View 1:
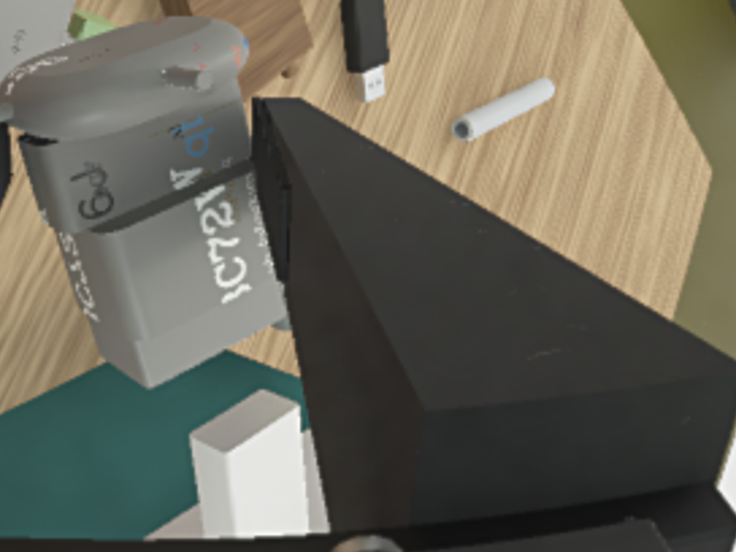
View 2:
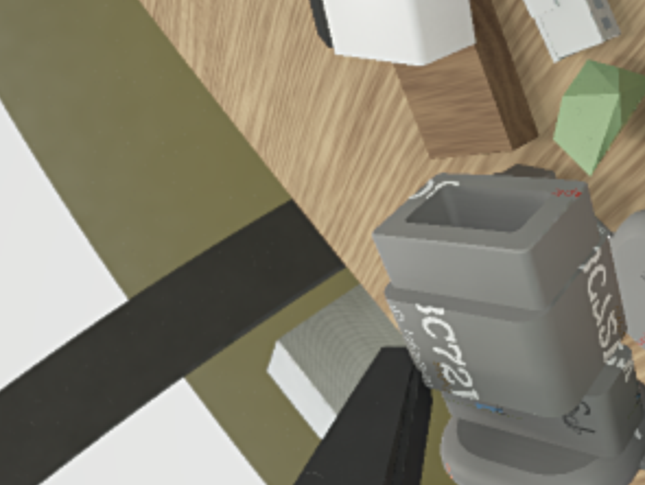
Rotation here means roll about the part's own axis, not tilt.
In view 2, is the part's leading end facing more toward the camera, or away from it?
Toward
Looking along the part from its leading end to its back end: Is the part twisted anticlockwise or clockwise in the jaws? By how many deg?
30° clockwise
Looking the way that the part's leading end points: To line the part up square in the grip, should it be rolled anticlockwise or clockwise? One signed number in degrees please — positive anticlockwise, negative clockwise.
-30
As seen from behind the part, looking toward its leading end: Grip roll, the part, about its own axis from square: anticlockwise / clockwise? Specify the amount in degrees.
30° anticlockwise
